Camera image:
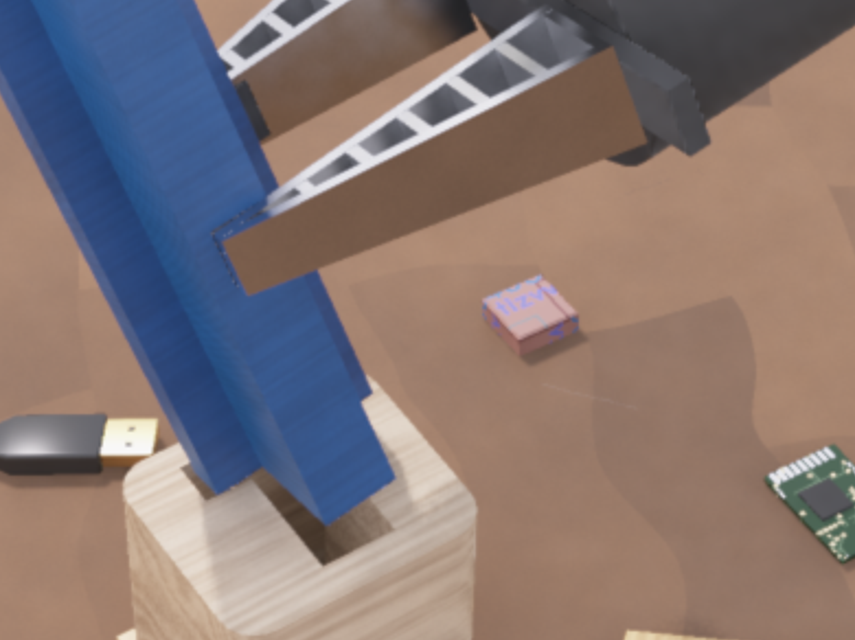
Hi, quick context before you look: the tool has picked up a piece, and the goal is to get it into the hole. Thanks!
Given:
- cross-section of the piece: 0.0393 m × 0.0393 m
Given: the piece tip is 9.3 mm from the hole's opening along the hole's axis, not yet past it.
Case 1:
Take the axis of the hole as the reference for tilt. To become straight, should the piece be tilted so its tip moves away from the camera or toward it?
It should be tilted so its tip moves away from the camera.

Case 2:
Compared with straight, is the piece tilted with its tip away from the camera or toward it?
It's tilted with its tip toward the camera.

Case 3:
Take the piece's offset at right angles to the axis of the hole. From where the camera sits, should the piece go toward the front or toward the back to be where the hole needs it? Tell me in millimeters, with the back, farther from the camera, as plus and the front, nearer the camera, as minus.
+1.5 mm

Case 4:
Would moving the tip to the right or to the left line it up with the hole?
Left

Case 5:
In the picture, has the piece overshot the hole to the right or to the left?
It has overshot to the right.

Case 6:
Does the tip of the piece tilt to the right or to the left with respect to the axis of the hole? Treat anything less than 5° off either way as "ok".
Right

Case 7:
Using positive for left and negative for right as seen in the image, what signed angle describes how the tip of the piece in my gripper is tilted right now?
-18.6°

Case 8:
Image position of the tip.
[318, 465]

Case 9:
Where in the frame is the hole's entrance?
[309, 487]

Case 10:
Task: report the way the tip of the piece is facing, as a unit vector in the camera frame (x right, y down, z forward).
[0.19, 0.77, 0.61]

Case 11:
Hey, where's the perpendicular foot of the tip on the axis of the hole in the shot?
[309, 460]

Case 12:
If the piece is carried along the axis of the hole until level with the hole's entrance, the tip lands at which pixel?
[318, 492]

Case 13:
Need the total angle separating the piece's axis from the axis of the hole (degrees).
21.3
